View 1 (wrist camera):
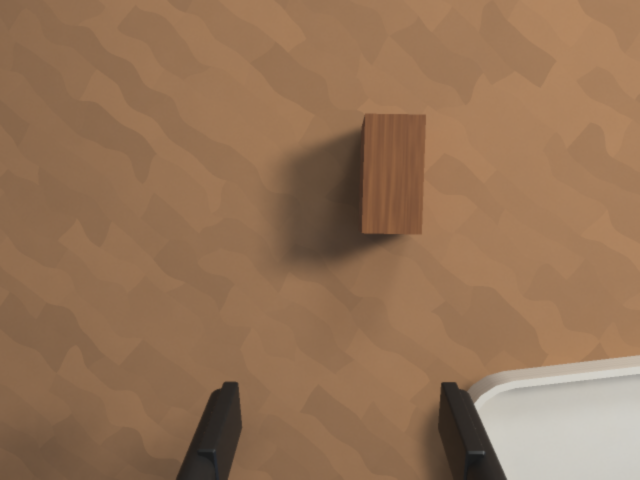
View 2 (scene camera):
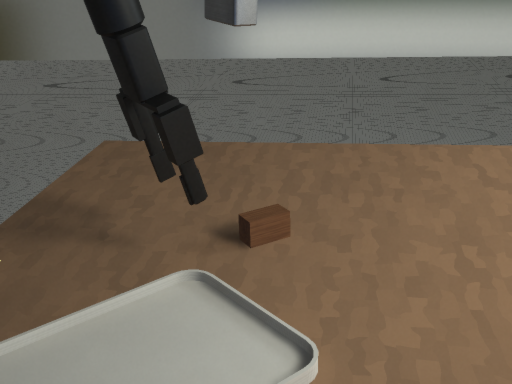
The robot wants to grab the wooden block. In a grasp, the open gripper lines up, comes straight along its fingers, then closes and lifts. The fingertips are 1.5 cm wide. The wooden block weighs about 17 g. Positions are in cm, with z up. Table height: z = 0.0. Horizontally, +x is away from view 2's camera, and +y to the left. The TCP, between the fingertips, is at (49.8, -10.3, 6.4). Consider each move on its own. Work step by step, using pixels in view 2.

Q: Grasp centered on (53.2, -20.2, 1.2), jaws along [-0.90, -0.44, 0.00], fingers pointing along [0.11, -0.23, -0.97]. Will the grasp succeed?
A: Open fingertips: (274, 209) and (303, 232)
Their height above the table: 1.2 cm
Way in: clear.
The fingers overlap it by 1.8 cm from their tips.
Width at the pads: 2.3 cm
Once gripped, the pads press on it head-on.
Weight: about 17 g
Center of mass: (264, 225)
The pads can hold that.
Answer: Yes.

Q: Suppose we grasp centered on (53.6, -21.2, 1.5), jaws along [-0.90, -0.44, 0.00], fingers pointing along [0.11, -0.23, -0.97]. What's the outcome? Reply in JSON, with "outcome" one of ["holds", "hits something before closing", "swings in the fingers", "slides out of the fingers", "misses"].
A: Open fingertips: (283, 205) and (313, 227)
Their height above the table: 1.5 cm
Way in: clear.
Between the pads: nothing. They close 0.4 cm to the side of it.
Answer: {"outcome": "misses"}

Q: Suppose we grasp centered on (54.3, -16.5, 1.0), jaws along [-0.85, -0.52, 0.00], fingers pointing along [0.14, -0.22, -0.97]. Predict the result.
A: Open fingertips: (237, 209) and (268, 230)
Their height above the table: 1.0 cm
Way in: a finger hits the wooden block at (258, 218).
Answer: A finger hits the wooden block on the way in.

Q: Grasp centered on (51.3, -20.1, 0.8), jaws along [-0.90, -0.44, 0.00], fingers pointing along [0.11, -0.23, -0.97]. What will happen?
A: Open fingertips: (273, 220) and (303, 244)
Their height above the table: 0.8 cm
Way in: clear.
The fingers overlap it by 2.2 cm from their tips.
Width at the pads: 2.5 cm
Once gripped, the pads press on it head-on.
Weight: about 17 g
Center of mass: (264, 225)
The pads can hold that.
Answer: It's held firmly, and lifts cleanly.
